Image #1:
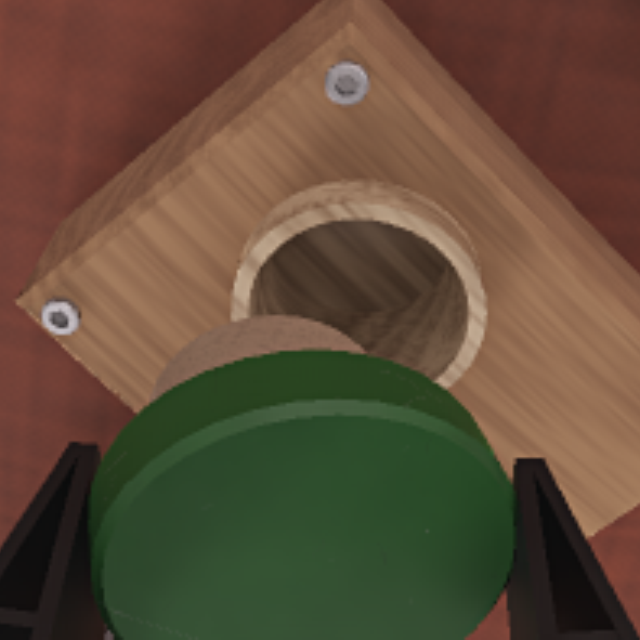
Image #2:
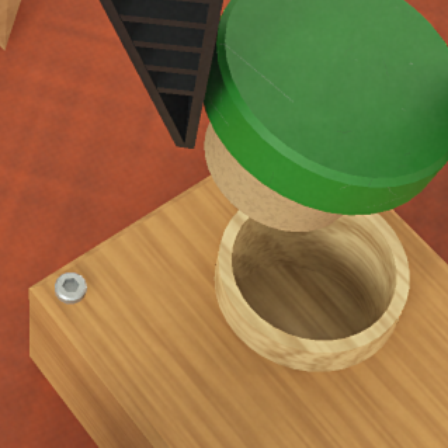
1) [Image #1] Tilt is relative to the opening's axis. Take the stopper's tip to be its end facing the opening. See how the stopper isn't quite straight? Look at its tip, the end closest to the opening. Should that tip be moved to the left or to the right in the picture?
Right
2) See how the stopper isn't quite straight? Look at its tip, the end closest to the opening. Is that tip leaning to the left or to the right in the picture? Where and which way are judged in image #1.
Left
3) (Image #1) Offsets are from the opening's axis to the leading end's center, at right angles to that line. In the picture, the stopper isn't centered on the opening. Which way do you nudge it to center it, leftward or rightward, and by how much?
Rightward, 10.0 mm
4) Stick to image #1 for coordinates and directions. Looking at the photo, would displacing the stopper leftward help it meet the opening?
No
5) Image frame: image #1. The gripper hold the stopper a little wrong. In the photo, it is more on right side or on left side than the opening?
Left side
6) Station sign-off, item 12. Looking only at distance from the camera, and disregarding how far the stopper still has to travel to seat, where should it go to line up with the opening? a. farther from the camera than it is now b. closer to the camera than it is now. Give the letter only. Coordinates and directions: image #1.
a
